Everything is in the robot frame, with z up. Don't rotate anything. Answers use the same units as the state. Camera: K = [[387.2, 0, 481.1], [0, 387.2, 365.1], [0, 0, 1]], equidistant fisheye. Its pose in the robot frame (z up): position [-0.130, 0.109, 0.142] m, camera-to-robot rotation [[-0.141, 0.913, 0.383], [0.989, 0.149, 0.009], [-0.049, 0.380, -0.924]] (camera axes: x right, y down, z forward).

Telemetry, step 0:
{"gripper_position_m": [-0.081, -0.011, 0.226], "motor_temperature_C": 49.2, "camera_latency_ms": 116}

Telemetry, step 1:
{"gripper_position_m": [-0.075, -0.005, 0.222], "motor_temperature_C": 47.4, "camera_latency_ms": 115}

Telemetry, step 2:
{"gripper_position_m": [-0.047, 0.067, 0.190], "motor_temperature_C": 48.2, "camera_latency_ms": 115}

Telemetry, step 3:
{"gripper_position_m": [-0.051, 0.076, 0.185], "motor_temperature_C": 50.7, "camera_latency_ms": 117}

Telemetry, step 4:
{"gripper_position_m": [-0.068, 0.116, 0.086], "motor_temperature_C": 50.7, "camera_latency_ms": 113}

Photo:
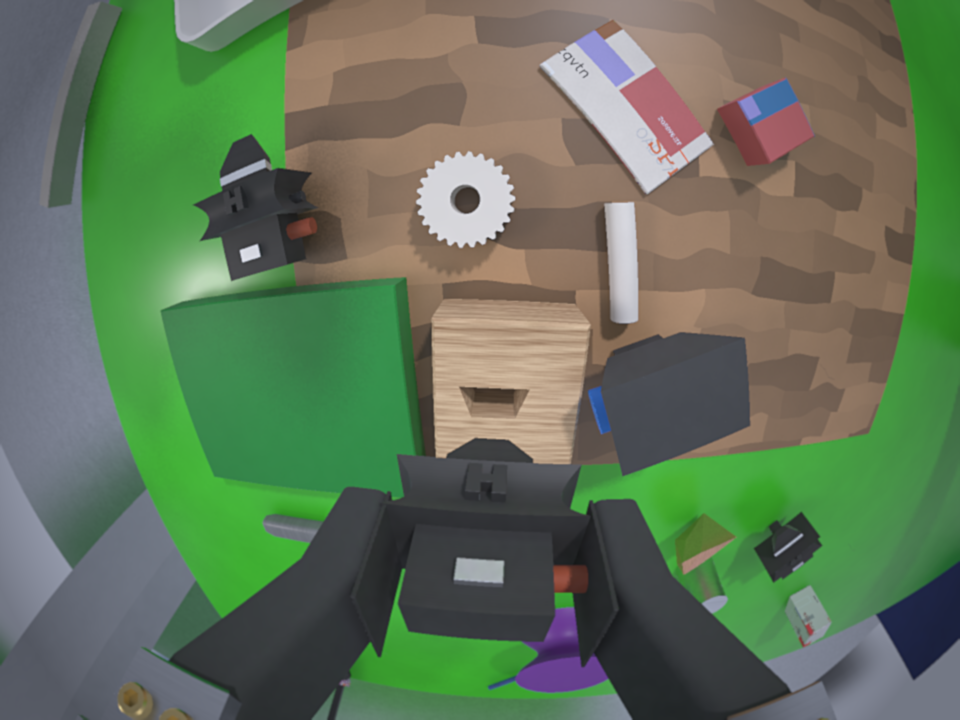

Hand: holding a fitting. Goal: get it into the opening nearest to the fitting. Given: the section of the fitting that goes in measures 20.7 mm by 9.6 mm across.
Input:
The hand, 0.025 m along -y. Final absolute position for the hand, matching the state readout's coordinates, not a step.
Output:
[-0.068, 0.091, 0.086]
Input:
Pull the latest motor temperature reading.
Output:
50.7 C
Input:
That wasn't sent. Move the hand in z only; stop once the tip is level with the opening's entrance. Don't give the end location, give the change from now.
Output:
[0.000, 0.000, -0.028]
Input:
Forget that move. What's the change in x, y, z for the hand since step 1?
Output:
[0.007, 0.121, -0.136]
